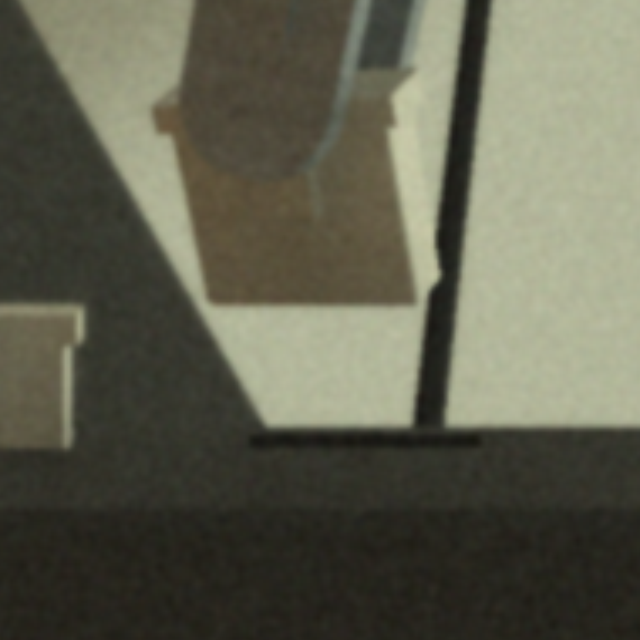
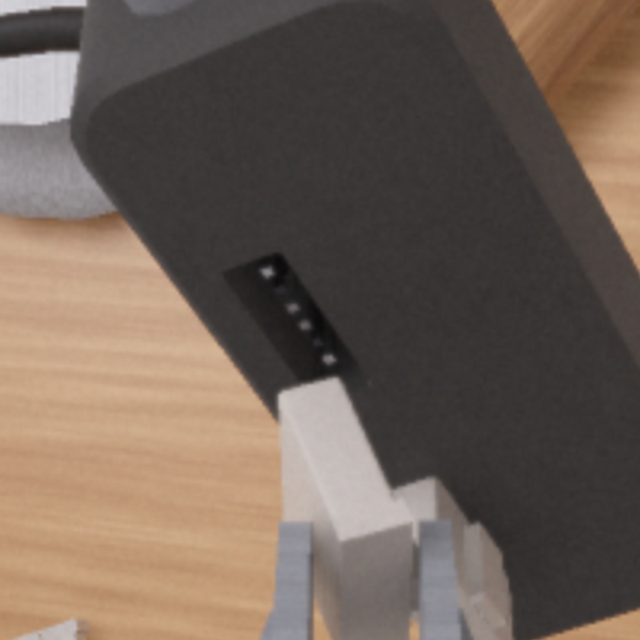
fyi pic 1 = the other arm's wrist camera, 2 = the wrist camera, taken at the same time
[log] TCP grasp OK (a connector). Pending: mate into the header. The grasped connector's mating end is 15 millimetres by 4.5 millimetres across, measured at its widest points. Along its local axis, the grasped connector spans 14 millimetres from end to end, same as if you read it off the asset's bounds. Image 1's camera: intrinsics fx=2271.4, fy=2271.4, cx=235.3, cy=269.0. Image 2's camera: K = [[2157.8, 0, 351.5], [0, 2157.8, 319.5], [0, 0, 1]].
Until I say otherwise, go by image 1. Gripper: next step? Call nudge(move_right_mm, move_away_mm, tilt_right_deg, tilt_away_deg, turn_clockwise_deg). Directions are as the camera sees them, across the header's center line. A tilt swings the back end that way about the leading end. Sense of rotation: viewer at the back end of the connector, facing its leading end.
nudge(2.7, -0.2, 10, 16, -26)
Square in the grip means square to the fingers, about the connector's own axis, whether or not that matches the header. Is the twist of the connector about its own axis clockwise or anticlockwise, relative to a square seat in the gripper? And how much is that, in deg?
1° clockwise
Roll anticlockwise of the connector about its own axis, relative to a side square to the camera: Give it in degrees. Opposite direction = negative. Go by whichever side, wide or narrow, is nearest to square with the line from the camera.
-26
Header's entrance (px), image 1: [364, 441]
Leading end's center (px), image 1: [322, 293]
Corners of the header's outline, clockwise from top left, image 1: [246, 434], [478, 434], [486, 448], [246, 448]
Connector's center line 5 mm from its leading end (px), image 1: [309, 222]
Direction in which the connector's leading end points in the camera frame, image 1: [0.19, 0.91, 0.37]
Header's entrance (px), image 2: [298, 330]
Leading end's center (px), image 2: [310, 451]
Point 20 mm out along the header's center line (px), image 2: [294, 537]
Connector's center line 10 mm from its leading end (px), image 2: [355, 557]
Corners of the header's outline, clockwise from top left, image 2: [219, 272], [279, 250], [373, 385], [316, 405]
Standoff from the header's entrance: 9.7 mm
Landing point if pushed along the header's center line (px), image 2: [311, 355]
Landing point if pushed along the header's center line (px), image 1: [322, 440]
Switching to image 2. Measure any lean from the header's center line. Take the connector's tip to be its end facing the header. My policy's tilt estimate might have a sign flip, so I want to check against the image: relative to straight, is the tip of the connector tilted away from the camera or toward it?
The tip is tilted toward the camera.
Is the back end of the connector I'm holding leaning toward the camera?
No.
